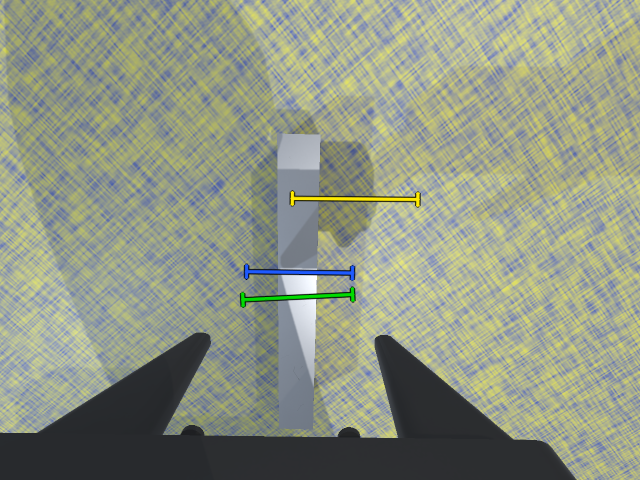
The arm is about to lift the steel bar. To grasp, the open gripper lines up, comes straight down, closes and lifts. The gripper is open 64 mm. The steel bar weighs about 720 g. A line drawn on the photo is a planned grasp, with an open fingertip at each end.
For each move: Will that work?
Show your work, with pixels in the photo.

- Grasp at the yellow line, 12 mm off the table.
Open fingertips: (292, 198) and (417, 199)
Way in: a finger hits the steel bar at (286, 197).
Answer: No
